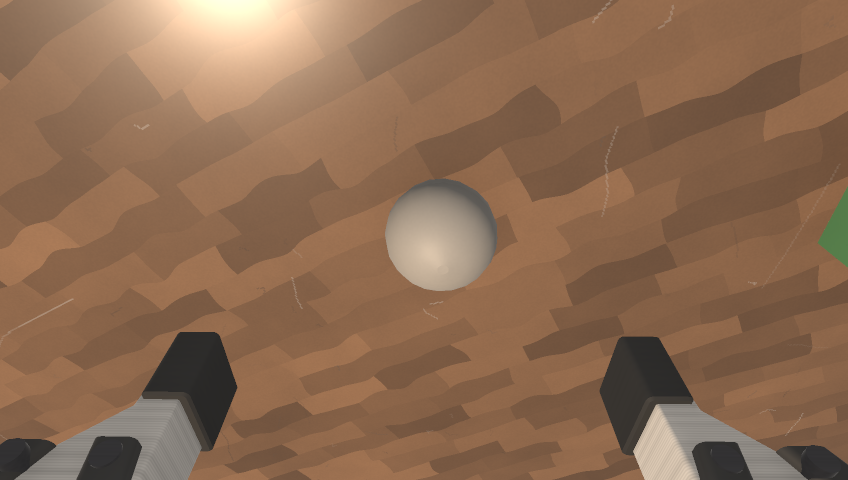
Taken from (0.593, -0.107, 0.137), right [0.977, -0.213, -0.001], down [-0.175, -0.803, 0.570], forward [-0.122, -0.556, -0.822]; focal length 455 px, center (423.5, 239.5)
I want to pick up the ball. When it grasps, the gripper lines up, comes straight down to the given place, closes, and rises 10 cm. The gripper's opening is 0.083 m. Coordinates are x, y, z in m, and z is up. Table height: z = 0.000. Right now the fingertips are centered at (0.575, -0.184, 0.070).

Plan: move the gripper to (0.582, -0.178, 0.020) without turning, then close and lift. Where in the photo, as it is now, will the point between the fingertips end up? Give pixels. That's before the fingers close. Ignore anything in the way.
(441, 214)

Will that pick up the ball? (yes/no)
yes
